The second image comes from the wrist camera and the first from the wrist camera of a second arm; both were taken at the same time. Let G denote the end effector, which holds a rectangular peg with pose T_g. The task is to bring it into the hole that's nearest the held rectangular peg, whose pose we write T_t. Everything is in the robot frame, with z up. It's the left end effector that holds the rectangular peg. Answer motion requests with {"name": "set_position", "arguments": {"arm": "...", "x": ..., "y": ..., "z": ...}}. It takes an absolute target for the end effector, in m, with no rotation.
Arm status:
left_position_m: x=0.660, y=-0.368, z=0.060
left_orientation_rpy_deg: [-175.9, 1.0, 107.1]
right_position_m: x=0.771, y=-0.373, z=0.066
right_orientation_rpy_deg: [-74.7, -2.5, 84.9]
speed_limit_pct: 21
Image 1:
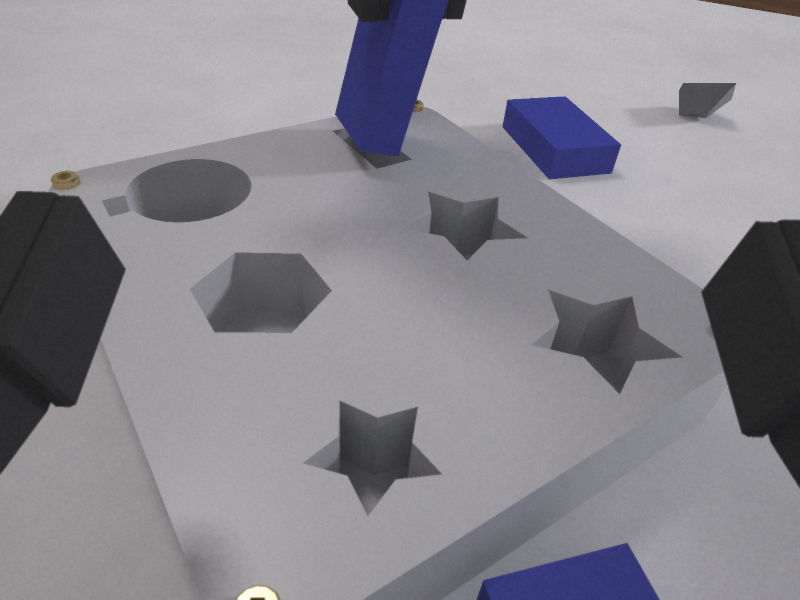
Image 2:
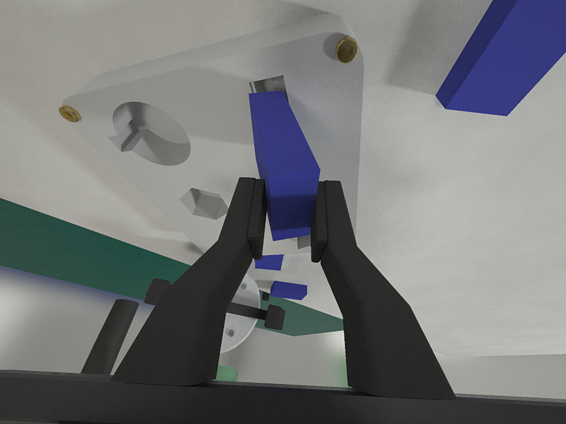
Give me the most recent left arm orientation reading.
[-175.9, 1.0, 107.1]
